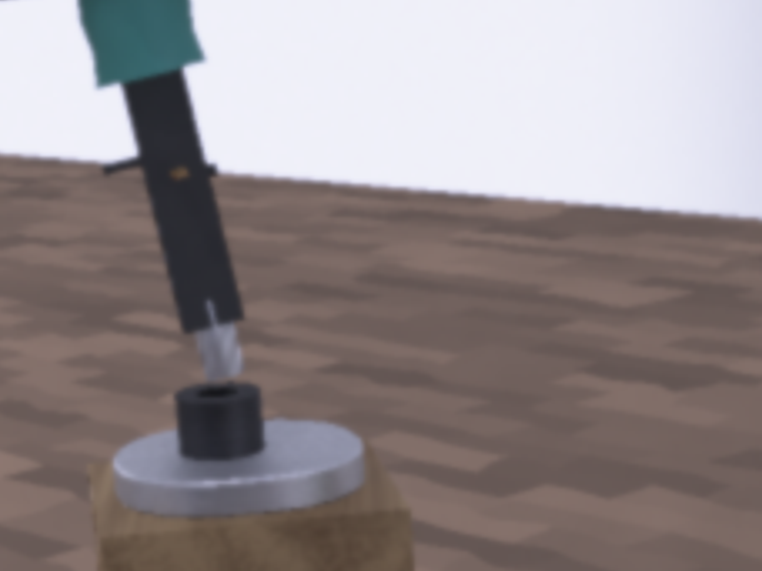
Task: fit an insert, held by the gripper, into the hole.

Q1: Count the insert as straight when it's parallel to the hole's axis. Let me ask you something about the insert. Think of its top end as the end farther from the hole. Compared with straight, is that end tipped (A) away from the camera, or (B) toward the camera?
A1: A
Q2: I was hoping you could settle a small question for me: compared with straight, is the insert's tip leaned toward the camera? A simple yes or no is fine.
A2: Yes
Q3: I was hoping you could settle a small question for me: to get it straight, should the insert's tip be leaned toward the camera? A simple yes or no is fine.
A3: No
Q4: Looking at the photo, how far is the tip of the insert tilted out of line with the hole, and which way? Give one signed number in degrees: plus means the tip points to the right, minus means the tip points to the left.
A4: 9.1°
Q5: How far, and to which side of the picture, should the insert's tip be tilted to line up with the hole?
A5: 9.1° to the left
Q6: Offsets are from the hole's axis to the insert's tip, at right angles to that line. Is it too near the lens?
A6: Yes
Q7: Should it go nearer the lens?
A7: No
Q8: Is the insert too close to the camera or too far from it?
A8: Too close
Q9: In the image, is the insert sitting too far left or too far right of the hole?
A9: Right
